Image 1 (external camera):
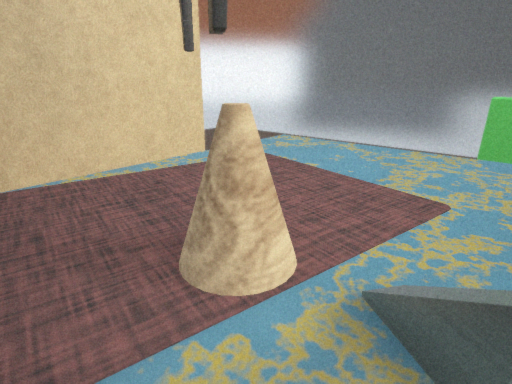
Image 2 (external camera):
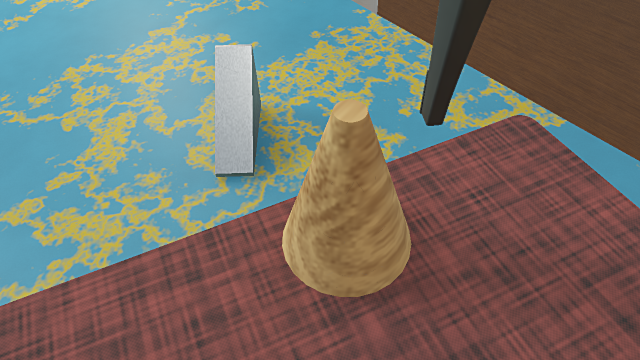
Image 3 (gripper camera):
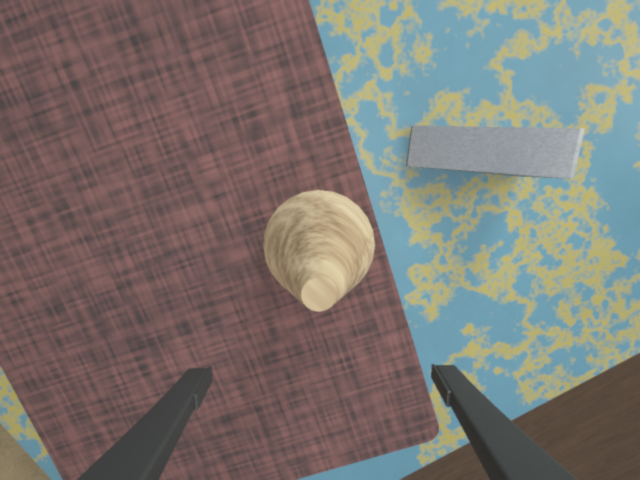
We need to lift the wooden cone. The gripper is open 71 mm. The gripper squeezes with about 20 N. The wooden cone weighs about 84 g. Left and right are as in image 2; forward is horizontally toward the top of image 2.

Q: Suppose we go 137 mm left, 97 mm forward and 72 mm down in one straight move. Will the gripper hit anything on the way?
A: No
